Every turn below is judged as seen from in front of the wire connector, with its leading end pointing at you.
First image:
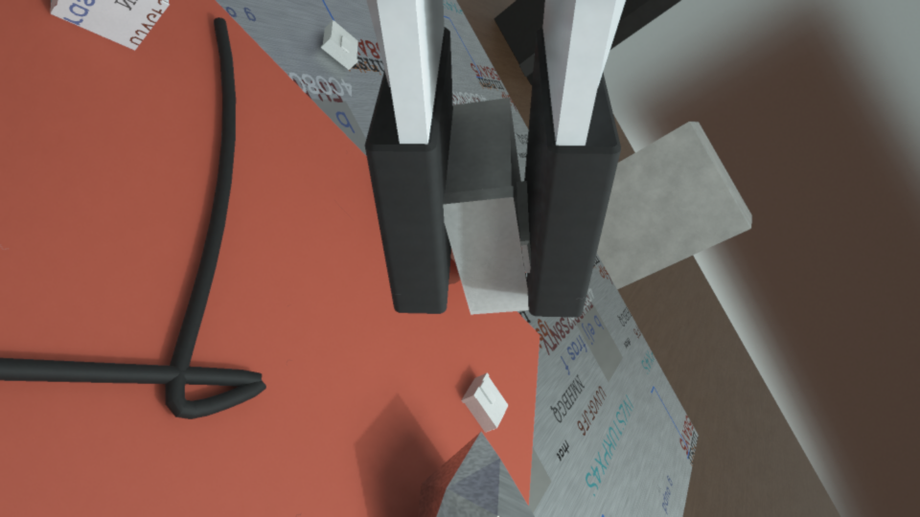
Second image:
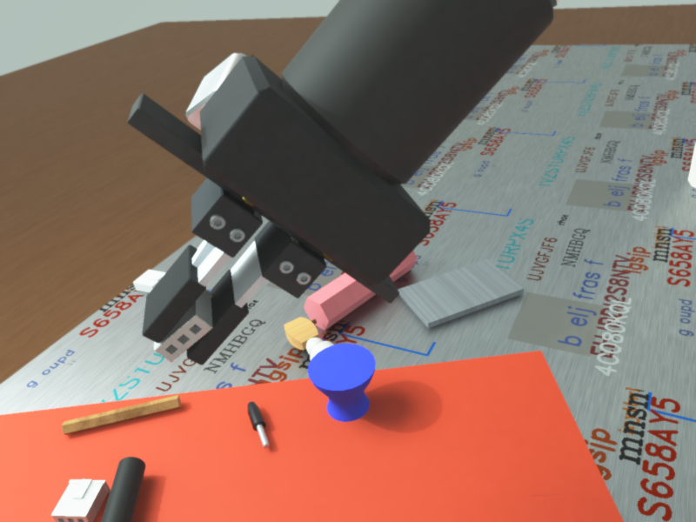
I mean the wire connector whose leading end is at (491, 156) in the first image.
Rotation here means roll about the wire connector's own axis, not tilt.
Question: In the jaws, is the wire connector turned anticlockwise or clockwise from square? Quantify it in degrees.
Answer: Clockwise, 9°
